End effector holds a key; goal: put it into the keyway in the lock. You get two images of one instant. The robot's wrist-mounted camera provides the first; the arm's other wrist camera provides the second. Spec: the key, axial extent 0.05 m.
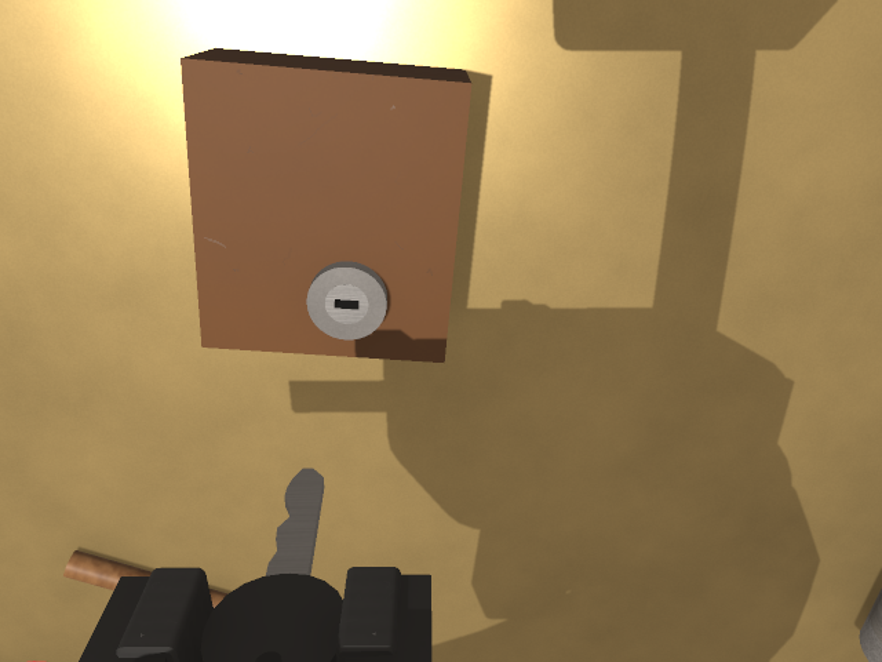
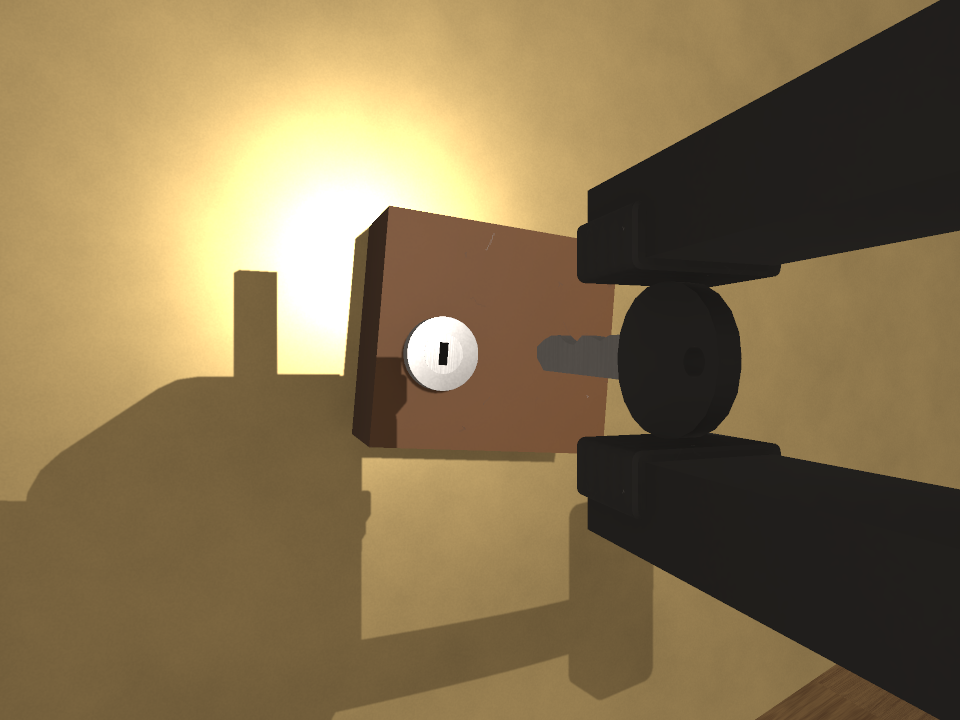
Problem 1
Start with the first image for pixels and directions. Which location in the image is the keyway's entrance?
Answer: [346, 304]

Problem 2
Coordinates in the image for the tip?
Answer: [308, 473]

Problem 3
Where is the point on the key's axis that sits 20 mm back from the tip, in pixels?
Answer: [294, 543]

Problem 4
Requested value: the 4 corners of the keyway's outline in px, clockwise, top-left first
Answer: [334, 299], [359, 300], [358, 309], [334, 308]

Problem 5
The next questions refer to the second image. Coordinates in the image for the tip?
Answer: [542, 352]

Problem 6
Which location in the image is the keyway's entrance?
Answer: [443, 353]

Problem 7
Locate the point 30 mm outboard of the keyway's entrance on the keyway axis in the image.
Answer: [476, 353]

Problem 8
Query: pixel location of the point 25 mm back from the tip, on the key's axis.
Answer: [613, 356]

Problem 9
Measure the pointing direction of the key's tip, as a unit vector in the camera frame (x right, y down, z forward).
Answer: [-0.36, -0.04, 0.93]

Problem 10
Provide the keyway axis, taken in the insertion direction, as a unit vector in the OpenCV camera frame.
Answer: [-0.36, -0.01, 0.93]

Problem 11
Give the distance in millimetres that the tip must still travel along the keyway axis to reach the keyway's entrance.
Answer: 76.6 mm

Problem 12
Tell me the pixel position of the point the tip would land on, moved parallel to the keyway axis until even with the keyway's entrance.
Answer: [433, 352]

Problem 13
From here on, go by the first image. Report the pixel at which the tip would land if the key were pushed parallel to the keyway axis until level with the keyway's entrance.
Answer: [346, 314]

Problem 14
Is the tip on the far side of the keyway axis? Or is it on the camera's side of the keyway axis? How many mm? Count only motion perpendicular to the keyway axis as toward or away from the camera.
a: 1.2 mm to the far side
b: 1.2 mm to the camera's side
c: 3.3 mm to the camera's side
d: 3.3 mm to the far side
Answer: d

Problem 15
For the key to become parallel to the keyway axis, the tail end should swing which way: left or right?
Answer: left

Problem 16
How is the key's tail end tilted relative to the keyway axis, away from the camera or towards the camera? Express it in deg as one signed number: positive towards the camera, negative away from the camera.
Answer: 1
